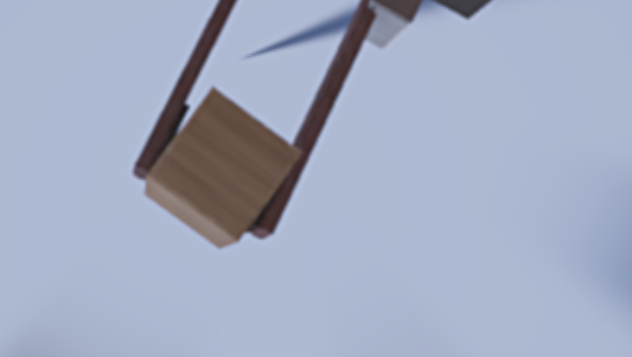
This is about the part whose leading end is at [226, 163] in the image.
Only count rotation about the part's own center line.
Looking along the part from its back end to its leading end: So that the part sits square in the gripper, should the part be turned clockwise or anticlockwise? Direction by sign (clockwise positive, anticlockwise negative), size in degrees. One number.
+9
